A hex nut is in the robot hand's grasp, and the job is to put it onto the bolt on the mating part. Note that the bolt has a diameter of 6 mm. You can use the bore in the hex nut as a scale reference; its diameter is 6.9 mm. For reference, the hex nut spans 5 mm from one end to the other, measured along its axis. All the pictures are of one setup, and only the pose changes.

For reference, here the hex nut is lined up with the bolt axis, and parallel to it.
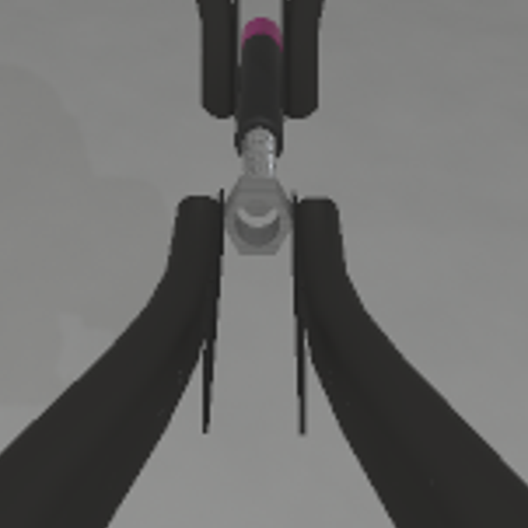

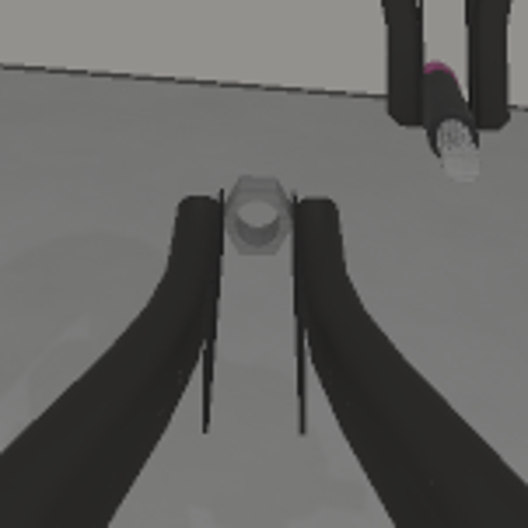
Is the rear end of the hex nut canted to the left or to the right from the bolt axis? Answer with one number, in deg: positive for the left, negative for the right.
-8

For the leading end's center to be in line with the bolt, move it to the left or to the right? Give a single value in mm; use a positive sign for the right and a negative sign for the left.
+31.0

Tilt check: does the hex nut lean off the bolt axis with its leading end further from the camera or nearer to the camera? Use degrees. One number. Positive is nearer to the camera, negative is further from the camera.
+12
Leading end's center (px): (257, 205)
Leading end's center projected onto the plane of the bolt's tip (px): (259, 202)

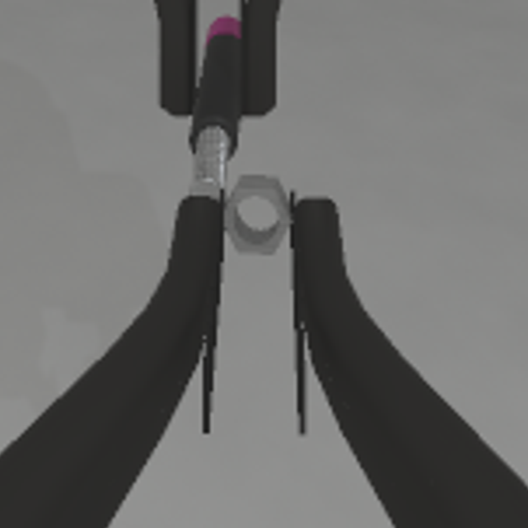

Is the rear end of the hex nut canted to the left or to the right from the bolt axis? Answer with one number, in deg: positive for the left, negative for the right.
+6

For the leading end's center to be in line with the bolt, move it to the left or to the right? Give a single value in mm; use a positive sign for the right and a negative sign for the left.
-8.5

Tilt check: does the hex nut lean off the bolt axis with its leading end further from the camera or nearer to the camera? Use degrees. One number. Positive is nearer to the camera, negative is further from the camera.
-8
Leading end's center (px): (259, 206)
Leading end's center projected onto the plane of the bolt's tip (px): (259, 194)

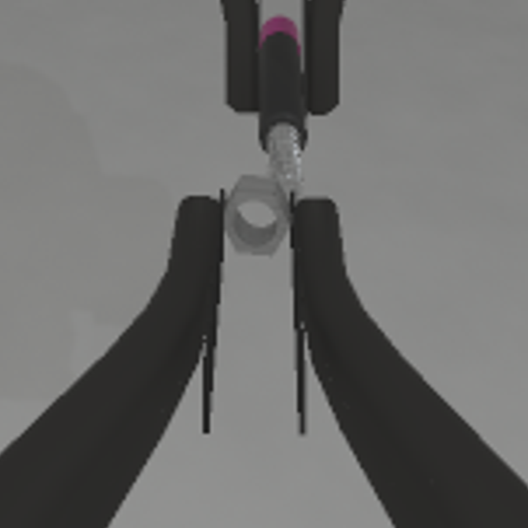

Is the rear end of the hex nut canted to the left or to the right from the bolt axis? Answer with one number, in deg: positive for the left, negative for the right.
+7

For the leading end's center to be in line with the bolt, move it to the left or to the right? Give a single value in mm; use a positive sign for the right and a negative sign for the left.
+4.2

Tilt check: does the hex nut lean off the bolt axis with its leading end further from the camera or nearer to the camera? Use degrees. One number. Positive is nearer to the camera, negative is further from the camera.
0
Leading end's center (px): (259, 205)
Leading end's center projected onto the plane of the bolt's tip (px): (259, 184)
